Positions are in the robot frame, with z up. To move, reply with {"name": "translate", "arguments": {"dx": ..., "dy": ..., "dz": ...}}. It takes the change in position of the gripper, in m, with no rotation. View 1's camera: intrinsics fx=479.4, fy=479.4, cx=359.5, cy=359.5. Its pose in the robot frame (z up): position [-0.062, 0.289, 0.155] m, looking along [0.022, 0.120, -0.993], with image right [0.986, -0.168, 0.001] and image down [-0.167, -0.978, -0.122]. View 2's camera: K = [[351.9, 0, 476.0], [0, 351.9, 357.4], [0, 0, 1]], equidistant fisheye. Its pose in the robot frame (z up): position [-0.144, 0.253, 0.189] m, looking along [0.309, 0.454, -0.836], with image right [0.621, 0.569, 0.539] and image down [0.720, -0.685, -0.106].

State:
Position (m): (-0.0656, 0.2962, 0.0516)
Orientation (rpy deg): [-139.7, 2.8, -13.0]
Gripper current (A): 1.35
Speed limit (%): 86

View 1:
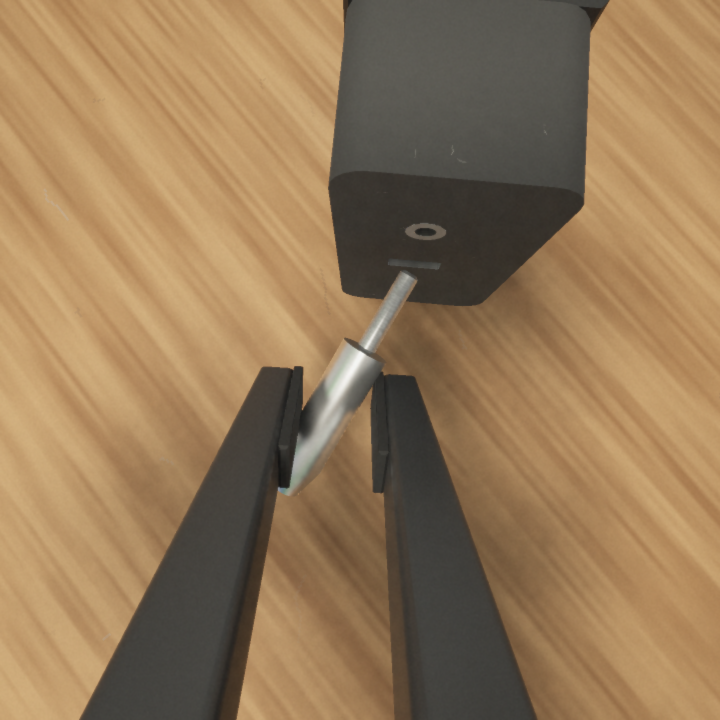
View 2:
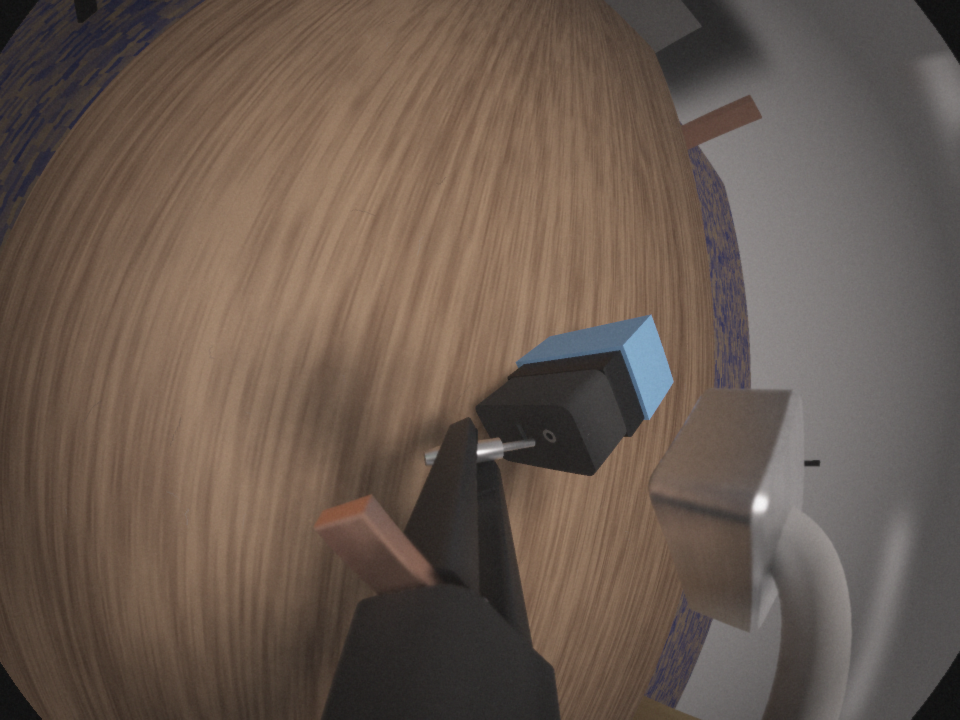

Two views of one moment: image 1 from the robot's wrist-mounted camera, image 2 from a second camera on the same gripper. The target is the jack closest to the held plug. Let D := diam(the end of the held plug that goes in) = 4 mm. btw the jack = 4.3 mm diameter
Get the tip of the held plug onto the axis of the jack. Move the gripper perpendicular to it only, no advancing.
{"name": "translate", "arguments": {"dx": 0.0020, "dy": -0.0005, "dz": 0.0024}}
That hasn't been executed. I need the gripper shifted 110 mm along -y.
{"name": "translate", "arguments": {"dx": 0.0000, "dy": -0.1100, "dz": 0.0000}}
